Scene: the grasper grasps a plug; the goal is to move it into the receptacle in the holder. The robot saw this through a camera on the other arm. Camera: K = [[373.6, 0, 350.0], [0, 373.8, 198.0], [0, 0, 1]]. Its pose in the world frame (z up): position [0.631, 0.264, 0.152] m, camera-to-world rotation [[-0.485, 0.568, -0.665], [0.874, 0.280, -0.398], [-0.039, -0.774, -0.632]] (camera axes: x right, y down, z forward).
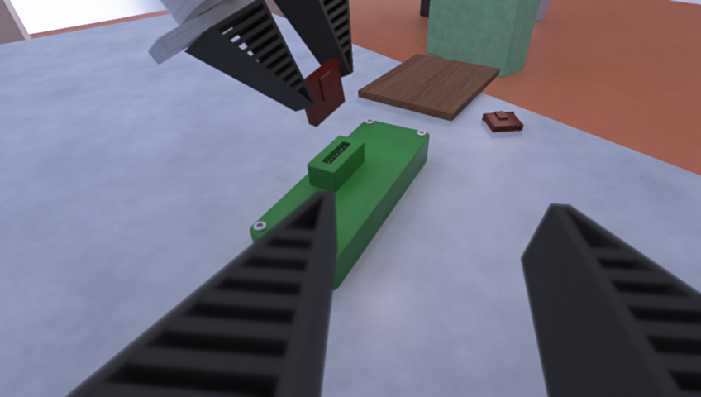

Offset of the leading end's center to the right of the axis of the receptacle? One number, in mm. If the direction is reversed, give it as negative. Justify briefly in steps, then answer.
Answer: Leading end at (327, 112), receptacle at (336, 152)
Gap along the axis ≈ 30.0 mm
Pushed straight in, it lands at (331, 161)
Its miss has a component of 5.6 px left
Scale that way ≈ 1.74 px/mm
Offset = 5.6 / 1.74 = 3.2 mm
Answer: -3.2
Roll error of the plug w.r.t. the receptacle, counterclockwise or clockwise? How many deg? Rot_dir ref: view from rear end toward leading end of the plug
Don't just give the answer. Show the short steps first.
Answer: Across its leading end, its midline runs from (312, 126) to (341, 99)
Matched to the receptacle, that would run from (315, 127) to (338, 99)
So it's rolled about 9° clockwise
Answer: Clockwise, 9°
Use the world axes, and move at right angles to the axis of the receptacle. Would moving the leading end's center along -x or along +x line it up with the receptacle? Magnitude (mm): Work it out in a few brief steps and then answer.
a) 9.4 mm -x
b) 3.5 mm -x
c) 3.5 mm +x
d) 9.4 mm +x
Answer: Move right ≈ 3.2 mm, along [-0.55, 0.83, 0.00]
Move to the far side ≈ 9.2 mm, along [-0.83, -0.55, 0.00]
x: 3.2 × -0.55 + 9.2 × -0.83 = -9.4 mm
Answer: a
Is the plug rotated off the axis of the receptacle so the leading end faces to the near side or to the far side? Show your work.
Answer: If it were straight, the plug would be seen about 64° from end-on
It's seen about 54° from end-on
Its rear end leans 64 - 54 = 10° to the near side, so its leading end points to the far side
Answer: Far side
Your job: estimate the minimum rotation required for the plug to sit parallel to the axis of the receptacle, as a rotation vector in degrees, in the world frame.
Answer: [0, -12, 0]
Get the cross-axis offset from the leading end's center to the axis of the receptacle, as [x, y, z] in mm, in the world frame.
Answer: [-9.5, -2.4, 0.0]
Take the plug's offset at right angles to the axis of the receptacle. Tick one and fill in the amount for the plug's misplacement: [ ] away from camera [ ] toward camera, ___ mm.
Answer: Toward camera, 9.2 mm
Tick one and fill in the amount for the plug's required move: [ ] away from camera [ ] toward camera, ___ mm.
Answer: Away from camera, 9.2 mm
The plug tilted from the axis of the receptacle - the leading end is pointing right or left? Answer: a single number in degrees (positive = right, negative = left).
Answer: 7
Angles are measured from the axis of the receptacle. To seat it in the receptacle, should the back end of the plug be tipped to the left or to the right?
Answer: right
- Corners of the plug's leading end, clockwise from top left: (308, 124), (337, 98), (345, 101), (316, 127)
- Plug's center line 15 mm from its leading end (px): (321, 87)
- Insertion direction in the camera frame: [0.04, 0.77, 0.63]
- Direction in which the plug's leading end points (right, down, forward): [0.14, 0.64, 0.75]
